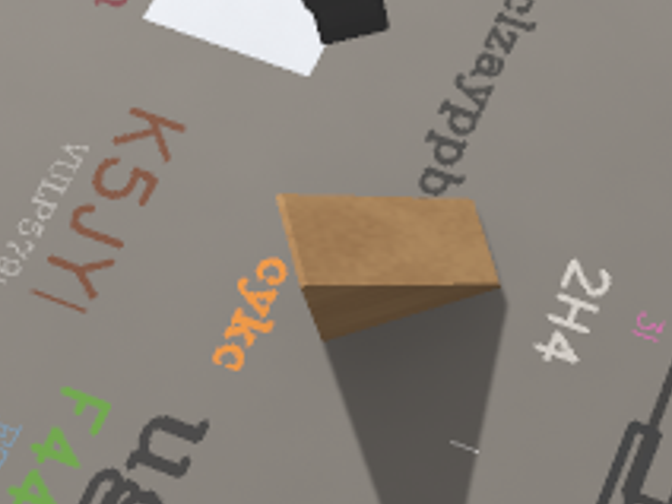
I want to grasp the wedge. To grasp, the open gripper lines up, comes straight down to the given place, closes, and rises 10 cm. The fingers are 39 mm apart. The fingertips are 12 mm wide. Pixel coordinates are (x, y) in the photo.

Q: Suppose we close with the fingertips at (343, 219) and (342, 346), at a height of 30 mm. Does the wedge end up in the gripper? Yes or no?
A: No
